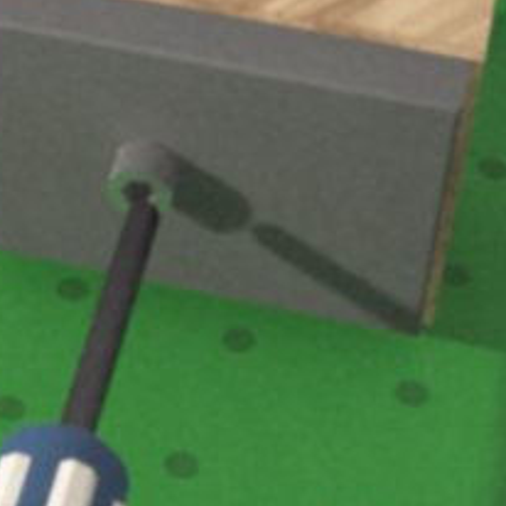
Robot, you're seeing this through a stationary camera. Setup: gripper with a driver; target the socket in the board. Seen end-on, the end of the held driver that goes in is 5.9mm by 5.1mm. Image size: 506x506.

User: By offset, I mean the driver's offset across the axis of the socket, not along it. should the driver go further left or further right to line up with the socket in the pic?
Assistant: further left
